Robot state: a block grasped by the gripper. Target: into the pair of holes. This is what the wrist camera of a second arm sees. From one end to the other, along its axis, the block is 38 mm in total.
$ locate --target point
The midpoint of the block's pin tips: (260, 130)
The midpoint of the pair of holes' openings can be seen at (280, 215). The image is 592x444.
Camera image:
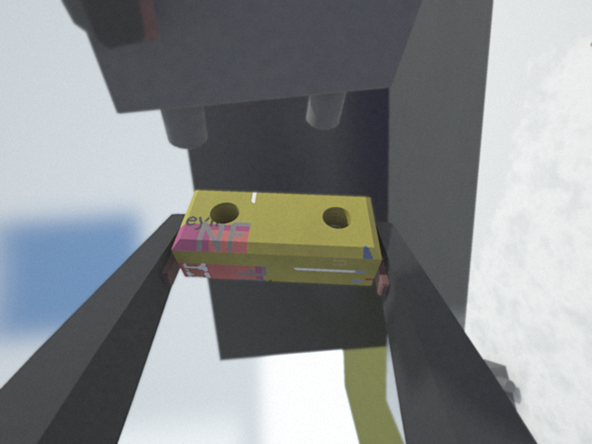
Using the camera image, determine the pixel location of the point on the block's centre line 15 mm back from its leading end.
(261, 63)

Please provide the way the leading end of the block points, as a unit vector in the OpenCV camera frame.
[-0.10, 0.65, 0.76]

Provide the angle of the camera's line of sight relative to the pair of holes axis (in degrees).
43

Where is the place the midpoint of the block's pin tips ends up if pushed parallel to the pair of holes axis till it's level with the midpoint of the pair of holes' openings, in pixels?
(265, 204)

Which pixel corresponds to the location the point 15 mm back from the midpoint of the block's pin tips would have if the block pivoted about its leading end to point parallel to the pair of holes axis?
(254, 62)

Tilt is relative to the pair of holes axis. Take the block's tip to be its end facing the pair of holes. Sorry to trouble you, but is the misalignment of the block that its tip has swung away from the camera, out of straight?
Yes

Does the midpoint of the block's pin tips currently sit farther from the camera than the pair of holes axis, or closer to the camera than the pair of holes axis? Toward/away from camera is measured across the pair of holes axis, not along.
Farther

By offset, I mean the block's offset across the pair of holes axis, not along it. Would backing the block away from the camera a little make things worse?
Yes

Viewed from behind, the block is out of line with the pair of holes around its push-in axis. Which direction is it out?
Counterclockwise

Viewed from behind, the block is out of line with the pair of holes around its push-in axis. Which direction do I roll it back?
Clockwise

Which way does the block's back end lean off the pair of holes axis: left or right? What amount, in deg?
5° right

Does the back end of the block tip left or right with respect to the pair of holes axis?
Right

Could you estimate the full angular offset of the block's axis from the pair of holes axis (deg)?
5
